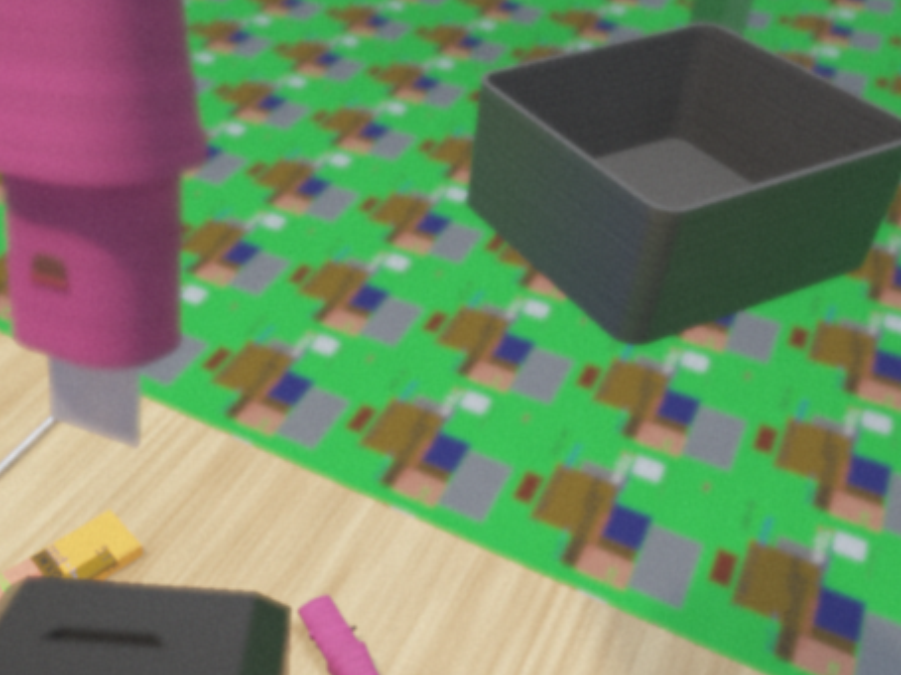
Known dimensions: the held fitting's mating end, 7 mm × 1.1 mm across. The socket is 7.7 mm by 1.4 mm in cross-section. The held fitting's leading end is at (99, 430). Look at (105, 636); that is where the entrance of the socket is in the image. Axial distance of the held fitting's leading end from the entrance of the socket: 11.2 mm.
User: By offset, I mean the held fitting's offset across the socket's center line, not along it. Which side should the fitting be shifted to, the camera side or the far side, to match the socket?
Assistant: The camera side, 5.2 mm.
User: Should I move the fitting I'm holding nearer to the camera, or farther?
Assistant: I should move it nearer.
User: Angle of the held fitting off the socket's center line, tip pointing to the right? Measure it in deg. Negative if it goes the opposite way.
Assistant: 1
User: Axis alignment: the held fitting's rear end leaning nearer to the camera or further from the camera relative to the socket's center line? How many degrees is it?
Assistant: 8° nearer
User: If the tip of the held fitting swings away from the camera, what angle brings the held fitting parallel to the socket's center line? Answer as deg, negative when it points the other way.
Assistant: -8
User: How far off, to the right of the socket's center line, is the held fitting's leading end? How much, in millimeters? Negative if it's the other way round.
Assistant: -0.2
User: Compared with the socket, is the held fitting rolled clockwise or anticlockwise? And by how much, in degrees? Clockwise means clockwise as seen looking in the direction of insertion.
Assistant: 26° clockwise
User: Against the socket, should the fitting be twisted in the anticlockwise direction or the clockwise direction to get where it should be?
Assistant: anticlockwise
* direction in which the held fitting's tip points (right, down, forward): [-0.05, 0.93, 0.37]
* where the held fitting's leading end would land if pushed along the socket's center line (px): (101, 593)
